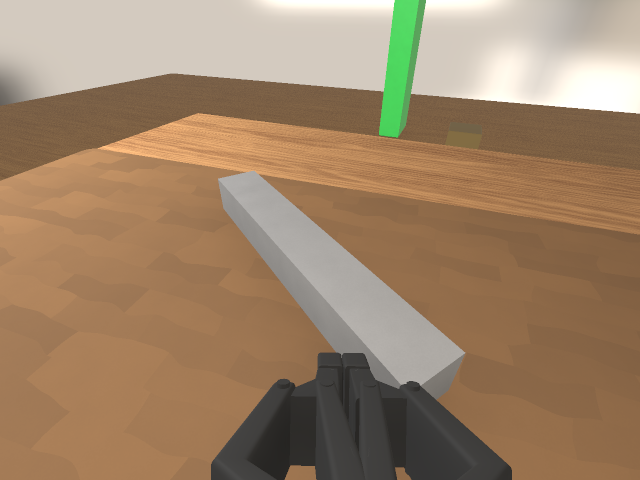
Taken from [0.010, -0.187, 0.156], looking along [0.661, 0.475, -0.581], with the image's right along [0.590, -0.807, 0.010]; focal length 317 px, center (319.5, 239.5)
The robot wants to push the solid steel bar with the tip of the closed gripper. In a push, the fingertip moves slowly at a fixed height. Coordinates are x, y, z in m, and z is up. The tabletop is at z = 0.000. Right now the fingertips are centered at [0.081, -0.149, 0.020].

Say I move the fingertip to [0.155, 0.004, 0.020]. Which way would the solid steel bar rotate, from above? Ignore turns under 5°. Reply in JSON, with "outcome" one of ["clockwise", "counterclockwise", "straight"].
{"outcome": "straight"}
